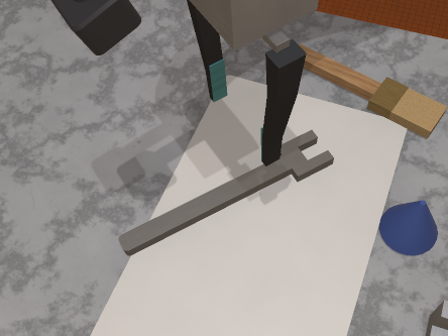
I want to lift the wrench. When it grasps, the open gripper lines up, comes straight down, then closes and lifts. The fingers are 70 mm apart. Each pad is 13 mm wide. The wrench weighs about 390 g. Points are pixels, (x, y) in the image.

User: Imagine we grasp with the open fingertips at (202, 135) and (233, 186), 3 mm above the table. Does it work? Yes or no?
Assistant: No
